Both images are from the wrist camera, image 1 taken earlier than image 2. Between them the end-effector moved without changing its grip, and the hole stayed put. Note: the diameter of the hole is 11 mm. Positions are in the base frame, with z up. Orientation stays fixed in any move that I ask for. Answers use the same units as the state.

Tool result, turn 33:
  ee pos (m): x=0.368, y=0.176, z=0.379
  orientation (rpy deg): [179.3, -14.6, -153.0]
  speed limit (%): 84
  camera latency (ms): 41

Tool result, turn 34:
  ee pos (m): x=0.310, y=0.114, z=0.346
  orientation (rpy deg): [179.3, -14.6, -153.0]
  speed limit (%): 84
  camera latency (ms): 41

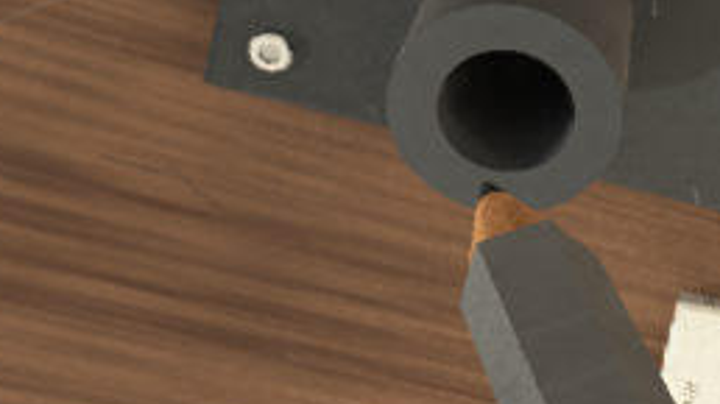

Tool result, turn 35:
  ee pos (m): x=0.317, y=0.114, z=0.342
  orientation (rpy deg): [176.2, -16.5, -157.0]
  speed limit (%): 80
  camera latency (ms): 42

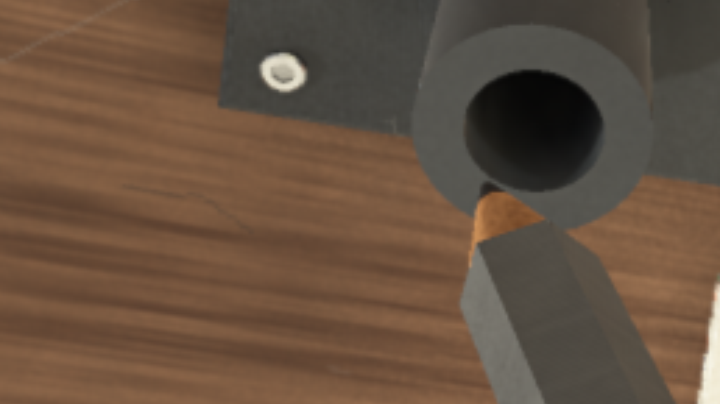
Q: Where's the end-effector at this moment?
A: x=0.317, y=0.114, z=0.342
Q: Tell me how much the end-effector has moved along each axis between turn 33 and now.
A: x=-0.051, y=-0.062, z=-0.037
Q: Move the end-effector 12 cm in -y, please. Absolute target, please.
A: x=0.317, y=-0.006, z=0.342
